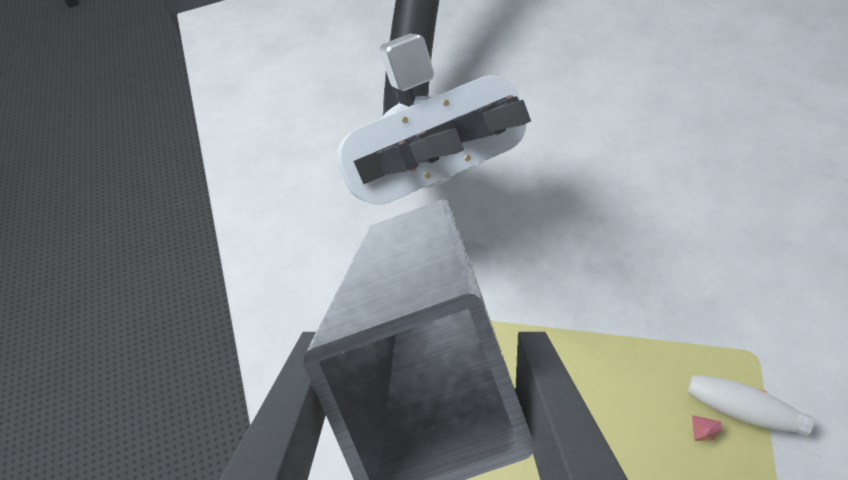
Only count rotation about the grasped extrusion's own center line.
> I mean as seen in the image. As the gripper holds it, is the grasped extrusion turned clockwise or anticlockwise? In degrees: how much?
anticlockwise, 20°
